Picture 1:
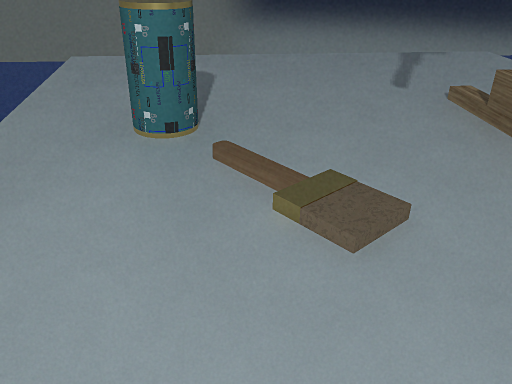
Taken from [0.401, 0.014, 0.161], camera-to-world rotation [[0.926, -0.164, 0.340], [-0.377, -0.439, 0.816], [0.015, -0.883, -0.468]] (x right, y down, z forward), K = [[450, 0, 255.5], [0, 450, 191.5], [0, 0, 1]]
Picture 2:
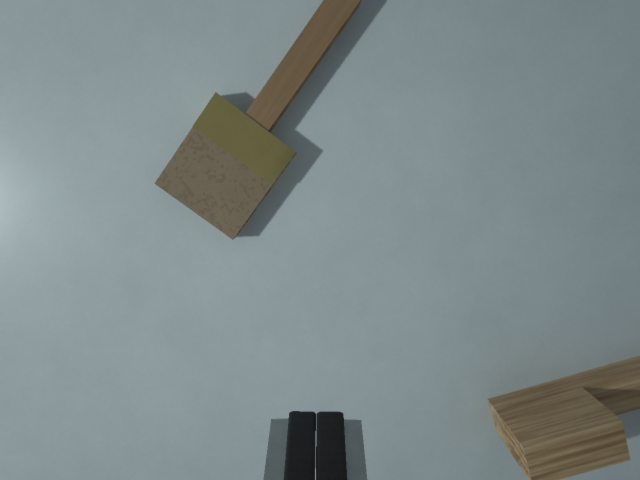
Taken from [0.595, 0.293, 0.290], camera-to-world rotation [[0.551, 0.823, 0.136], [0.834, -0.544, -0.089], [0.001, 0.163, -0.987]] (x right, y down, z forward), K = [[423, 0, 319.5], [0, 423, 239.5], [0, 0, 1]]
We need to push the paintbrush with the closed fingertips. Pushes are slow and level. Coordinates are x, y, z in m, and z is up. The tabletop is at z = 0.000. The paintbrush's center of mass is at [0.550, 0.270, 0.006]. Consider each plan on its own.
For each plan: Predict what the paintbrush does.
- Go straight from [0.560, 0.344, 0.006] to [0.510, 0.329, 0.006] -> It slides, and turns counterclockwise by about 20° (seen from above).
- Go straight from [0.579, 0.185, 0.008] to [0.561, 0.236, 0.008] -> It slides along with almost no turn.
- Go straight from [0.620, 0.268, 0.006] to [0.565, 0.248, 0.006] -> It slides, and turns clockwise by about 20° (seen from above).
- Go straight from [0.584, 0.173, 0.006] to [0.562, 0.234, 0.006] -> It slides along with almost no turn.
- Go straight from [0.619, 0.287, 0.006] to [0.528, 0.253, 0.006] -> It slides, and turns clockwise by about 35° (seen from above).
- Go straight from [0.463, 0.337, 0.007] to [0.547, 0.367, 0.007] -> It slides, and turns clockwise by about 25° (seen from above).
